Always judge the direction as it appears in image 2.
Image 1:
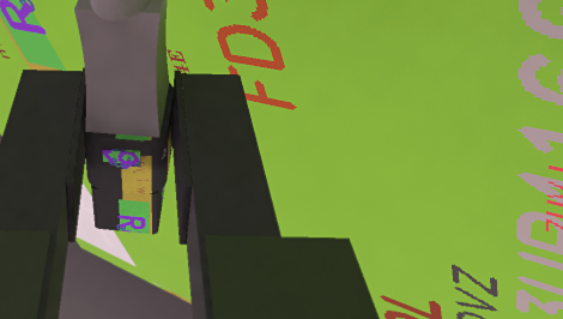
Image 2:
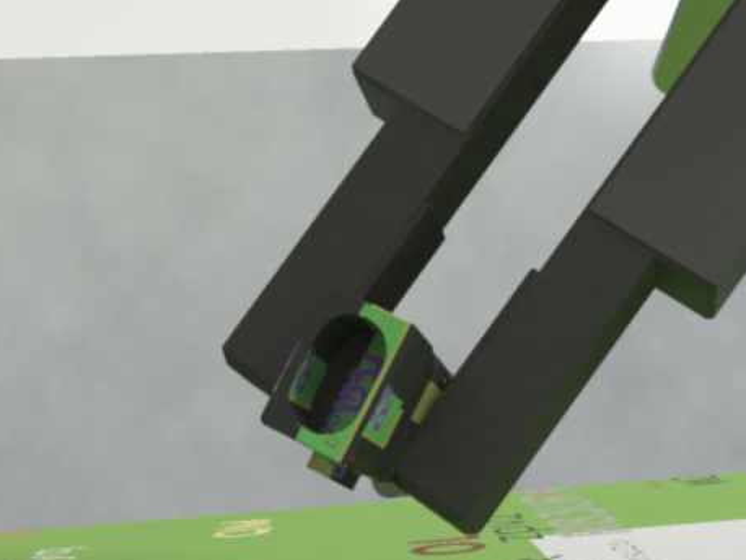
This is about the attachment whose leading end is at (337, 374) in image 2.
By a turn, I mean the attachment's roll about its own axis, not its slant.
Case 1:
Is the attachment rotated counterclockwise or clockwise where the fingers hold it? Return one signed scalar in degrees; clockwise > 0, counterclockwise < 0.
-8
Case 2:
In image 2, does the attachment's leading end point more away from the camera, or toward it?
Toward
